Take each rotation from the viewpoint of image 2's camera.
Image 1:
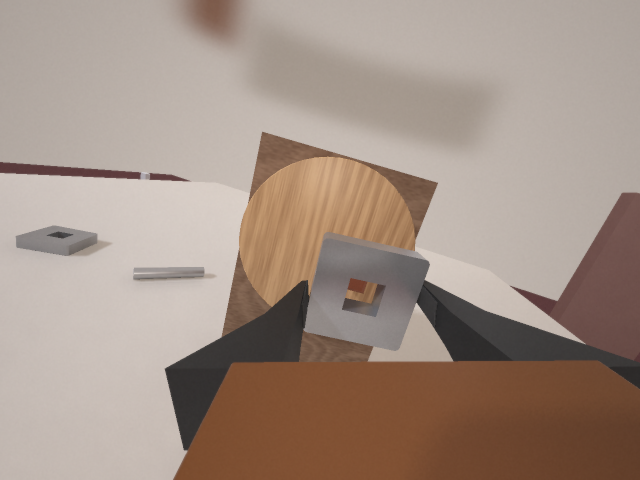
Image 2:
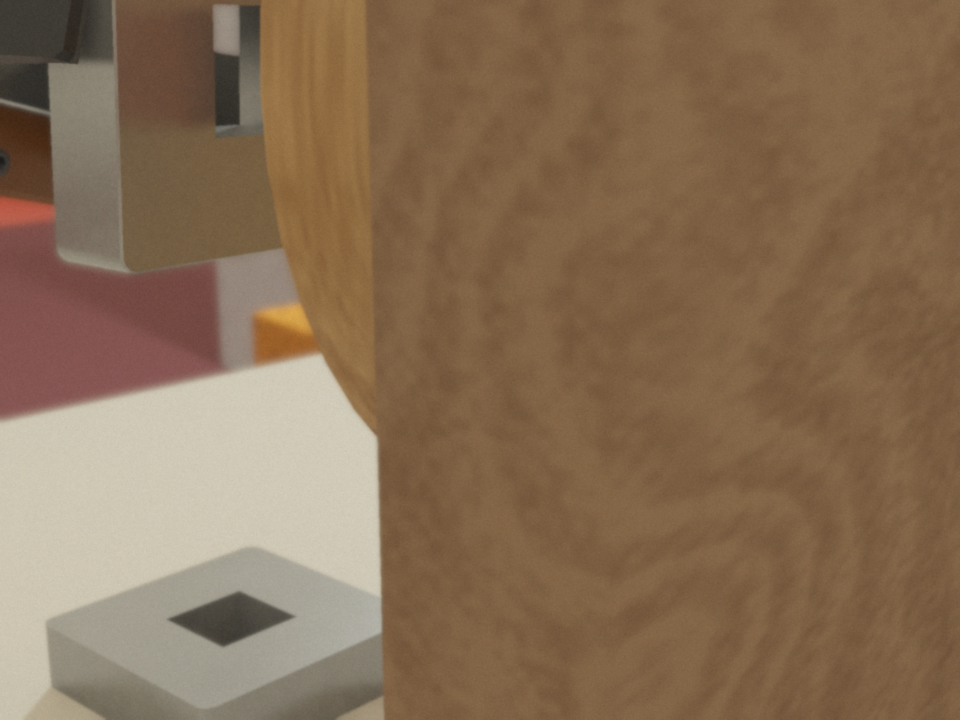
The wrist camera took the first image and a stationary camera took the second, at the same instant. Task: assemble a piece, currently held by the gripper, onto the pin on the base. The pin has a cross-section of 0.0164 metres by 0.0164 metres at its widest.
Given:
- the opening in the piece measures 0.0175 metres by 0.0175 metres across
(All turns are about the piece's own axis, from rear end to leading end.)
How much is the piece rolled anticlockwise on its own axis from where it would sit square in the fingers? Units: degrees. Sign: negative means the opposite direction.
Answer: +15
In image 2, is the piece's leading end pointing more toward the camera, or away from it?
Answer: toward
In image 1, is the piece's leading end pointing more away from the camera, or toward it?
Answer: away
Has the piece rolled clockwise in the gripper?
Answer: no
